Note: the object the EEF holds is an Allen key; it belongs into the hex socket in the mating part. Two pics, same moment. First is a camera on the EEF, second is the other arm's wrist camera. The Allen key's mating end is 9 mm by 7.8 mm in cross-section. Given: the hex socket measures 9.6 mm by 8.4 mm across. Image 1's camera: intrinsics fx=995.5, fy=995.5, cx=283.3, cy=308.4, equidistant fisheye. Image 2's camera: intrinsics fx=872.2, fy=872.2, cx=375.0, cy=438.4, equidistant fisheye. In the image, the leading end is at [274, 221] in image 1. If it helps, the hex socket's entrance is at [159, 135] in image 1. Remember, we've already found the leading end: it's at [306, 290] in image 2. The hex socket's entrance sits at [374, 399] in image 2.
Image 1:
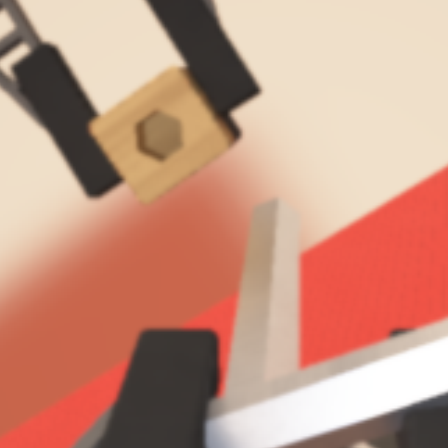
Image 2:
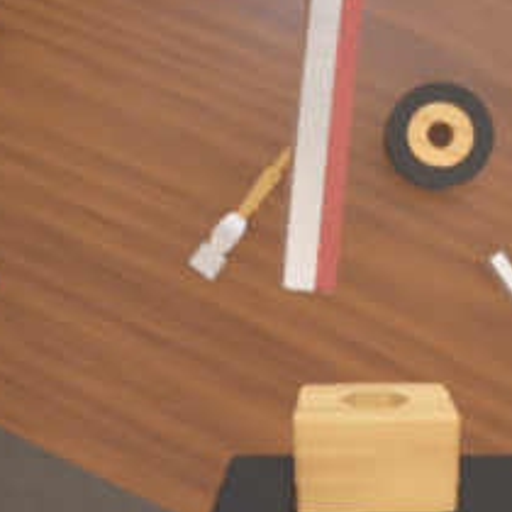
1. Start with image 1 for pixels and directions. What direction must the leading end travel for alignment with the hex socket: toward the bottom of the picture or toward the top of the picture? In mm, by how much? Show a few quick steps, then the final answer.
Leading end at [274, 221], hex socket at [159, 135]
Gap along the axis ≈ 11.3 mm
Pushed straight in, it lands at [276, 212]
Its miss has a component of 77.2 px toward the bottom of the picture
Scale that way ≈ 5.59 px/mm
Offset = 77.2 / 5.59 = 13.8 mm
So: 13.8 mm up
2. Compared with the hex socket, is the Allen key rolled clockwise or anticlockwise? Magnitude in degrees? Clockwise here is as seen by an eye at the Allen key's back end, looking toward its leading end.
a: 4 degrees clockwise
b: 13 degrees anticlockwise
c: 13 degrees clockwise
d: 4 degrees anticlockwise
c
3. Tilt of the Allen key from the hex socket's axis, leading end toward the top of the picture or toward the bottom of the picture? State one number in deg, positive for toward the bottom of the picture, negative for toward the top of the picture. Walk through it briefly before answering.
Leading end at [274, 221]
50 mm back along its center line: [264, 347]
If it were straight, that would be at [264, 281]
The difference has a component of 67.6 px toward the bottom of the picture
At about 8.17 px/mm, that's 67.6 / 8.17 = 8.3 mm
Its back end leans asin(8.3 / 50) = 10° that way, so its leading end points toward the top of the picture
So: -10
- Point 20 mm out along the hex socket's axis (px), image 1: [141, 143]
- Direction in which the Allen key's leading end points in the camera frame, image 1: [0.02, -0.39, 0.92]
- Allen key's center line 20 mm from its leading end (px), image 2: [317, 158]
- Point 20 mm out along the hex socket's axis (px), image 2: [374, 239]
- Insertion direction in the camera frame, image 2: [0.00, 0.96, 0.28]
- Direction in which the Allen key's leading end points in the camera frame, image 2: [-0.09, 0.99, 0.14]
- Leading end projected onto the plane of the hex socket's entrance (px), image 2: [307, 364]
